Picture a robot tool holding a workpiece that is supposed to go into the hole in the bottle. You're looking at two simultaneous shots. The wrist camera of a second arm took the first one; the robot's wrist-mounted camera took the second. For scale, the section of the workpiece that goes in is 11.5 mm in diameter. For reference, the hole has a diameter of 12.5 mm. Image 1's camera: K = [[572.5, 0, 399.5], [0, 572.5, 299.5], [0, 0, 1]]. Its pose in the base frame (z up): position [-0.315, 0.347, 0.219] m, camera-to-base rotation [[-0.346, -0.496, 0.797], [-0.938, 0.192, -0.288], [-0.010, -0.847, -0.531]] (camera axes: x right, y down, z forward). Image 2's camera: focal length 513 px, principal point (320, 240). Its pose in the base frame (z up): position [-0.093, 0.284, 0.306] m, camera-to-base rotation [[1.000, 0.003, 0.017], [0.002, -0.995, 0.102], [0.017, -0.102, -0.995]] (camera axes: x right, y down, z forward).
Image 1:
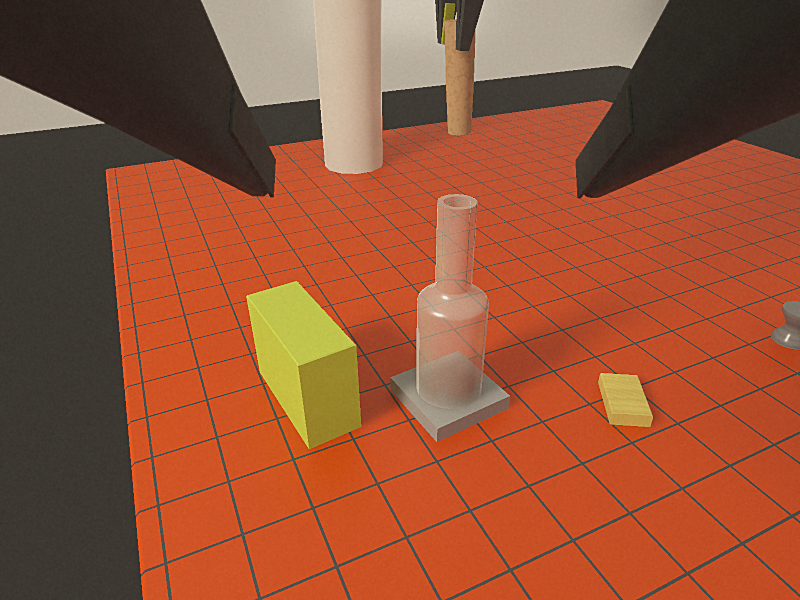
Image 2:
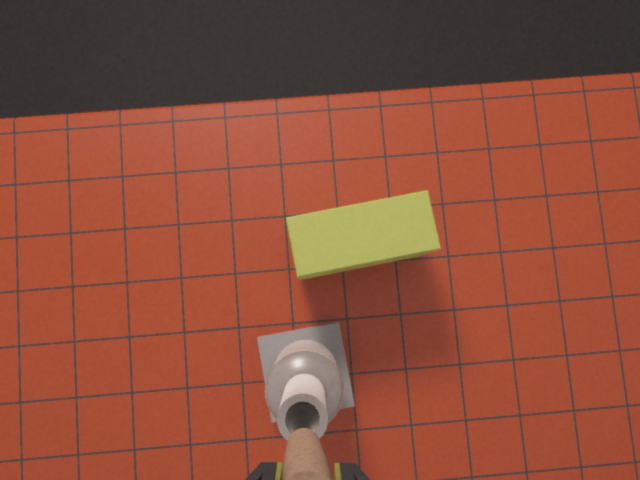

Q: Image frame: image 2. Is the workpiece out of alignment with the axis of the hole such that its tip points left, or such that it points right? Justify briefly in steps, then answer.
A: Tip at (303, 445)
20 mm back along its center line: (305, 466)
If it were straight, that would be at (302, 468)
The difference has a component of 3.1 px right
At about 3.9 px/mm, that's 3.1 / 3.9 = 0.8 mm
Its back end leans asin(0.8 / 20) = 2° that way, so its tip points left
Answer: Left
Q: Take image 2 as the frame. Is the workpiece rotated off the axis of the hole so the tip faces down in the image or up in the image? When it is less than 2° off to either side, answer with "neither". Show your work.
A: Tip at (303, 445)
20 mm back along its center line: (305, 466)
If it were straight, that would be at (302, 468)
The difference has a component of 2.0 px up in the image
At about 4.06 px/mm, that's 2.0 / 4.06 = 0.5 mm
Its back end leans asin(0.5 / 20) = 1° that way, so its tip points down in the image
Answer: neither
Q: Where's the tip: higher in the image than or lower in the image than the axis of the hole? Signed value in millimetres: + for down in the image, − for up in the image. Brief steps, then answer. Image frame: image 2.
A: Tip at (303, 445), hole at (302, 419)
Gap along the axis ≈ 31.1 mm
Pushed straight in, it lands at (304, 419)
Its miss has a component of 0.2 px up in the image
Scale that way ≈ 2.9 px/mm
Offset = 0.2 / 2.9 = 0.1 mm
Answer: -0.1
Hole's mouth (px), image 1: (457, 201)
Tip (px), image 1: (459, 132)
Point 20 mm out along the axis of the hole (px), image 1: (459, 158)
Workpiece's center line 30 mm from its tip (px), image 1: (460, 56)
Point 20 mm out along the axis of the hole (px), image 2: (301, 435)
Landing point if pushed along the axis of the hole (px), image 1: (456, 200)
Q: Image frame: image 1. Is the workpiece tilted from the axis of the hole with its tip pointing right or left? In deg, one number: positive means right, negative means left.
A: 2
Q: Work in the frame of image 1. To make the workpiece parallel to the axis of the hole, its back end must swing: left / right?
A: Right
